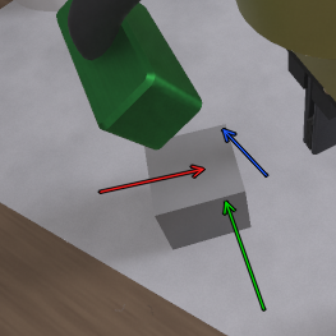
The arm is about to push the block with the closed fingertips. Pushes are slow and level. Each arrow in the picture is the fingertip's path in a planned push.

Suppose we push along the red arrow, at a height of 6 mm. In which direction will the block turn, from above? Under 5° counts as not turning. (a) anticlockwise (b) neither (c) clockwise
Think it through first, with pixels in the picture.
The push goes from (100, 191) to (202, 169).
In the picture, it goes mostly right.
The center of mass is at (199, 186). Projected to the push's height, it's at (203, 199).
The push's line passes above the center of mass.
Pushing right, above the center of mass, turns it clockwise.
Answer: c
